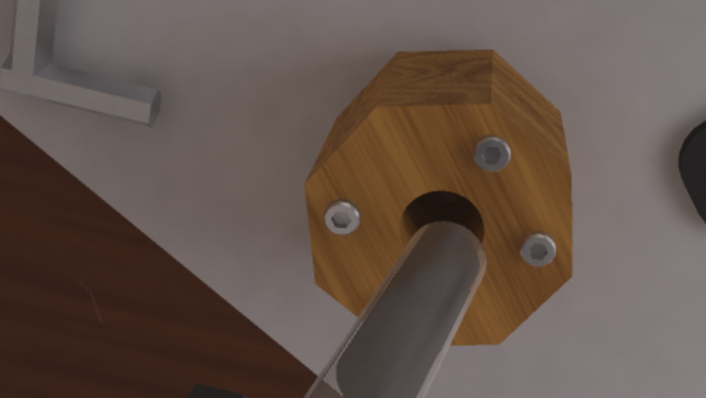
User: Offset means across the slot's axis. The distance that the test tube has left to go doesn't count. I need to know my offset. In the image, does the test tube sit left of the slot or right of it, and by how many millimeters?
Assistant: Right of it, 1.7 mm
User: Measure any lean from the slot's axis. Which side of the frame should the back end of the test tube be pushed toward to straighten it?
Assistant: Right
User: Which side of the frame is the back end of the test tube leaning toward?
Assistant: Left
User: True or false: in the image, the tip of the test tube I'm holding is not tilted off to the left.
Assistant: True
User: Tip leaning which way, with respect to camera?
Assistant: Toward the camera.
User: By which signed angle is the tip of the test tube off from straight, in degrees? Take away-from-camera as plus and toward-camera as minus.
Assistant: -2°
